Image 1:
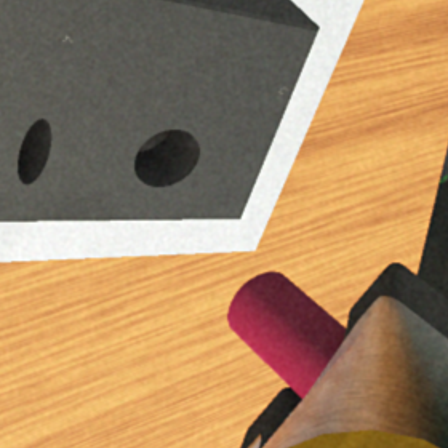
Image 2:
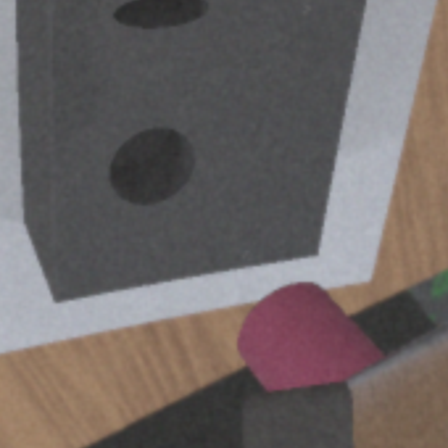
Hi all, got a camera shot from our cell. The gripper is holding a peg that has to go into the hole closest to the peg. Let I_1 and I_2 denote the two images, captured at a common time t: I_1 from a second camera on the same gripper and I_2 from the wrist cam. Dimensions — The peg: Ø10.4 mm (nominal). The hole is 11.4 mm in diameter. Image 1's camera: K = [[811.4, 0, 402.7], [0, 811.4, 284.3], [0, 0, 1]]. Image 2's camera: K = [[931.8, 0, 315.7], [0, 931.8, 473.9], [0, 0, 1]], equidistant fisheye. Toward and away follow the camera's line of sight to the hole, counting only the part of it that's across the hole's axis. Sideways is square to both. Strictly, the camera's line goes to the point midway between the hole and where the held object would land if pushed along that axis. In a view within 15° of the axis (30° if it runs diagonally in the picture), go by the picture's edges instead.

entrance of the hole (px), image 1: [167, 158]
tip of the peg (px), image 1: [257, 301]
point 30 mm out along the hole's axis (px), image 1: [254, 276]
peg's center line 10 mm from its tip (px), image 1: [300, 341]
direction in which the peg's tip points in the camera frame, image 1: [-0.67, -0.51, 0.54]
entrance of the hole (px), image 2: [152, 167]
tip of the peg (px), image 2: [279, 320]
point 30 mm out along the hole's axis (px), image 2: [240, 311]
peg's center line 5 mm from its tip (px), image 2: [308, 353]
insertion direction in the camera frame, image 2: [-0.42, -0.72, 0.54]
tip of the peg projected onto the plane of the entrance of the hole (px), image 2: [162, 140]
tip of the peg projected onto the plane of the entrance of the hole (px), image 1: [148, 151]
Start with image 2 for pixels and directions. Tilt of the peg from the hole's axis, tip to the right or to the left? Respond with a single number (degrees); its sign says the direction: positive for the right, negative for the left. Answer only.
-7
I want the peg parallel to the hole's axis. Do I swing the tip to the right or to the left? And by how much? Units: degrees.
7° right
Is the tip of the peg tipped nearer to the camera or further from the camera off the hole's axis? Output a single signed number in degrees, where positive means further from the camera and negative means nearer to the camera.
-7
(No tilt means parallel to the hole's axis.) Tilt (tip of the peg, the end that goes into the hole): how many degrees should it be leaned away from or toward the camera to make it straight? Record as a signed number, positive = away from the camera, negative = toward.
7°
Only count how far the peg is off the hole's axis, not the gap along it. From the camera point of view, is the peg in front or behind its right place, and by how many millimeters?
In front, 3 mm
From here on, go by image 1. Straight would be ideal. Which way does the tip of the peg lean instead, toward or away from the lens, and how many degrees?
Away from the lens, 4°
